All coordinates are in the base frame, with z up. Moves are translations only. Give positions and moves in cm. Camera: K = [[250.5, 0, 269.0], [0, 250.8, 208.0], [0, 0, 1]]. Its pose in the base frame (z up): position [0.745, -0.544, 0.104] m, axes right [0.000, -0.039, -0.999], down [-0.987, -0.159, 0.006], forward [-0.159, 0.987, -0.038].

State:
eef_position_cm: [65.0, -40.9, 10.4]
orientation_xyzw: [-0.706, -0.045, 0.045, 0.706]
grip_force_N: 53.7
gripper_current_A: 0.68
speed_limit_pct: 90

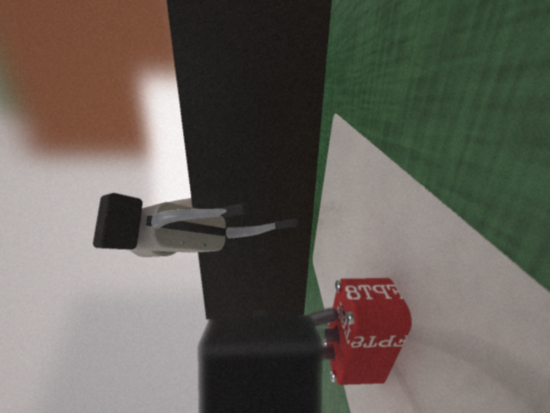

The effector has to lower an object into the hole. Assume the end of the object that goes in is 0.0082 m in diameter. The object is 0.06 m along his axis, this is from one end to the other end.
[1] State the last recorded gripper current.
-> 0.68 A

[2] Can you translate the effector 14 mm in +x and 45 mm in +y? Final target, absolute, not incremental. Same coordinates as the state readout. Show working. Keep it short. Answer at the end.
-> Now at [65.0, -40.9, 10.4]
Move by [1.4, 4.5, 0.0]
x: 65.0 + 1.4 = 66.4
y: -40.9 + 4.5 = -36.4
z: 10.4 + 0.0 = 10.4
So: [66.4, -36.4, 10.4]
